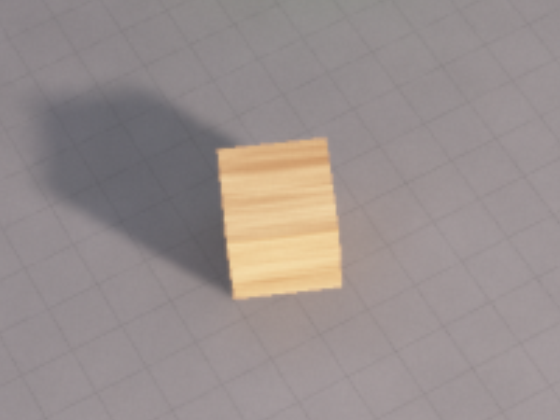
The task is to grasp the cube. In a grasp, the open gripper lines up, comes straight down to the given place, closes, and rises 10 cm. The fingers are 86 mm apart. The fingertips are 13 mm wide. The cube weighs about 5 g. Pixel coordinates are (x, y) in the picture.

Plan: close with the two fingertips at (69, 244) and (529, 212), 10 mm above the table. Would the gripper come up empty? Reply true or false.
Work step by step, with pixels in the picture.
Way in: clear.
The fingers overlap it by 11 mm from their tips.
Width at the pads: 20 mm
Once gripped, the pads press on it head-on.
Weight: about 5 g
Center of mass: (280, 218), 2 mm horizontally from the middle of where it's gripped
The pads can hold that.
Answer: false
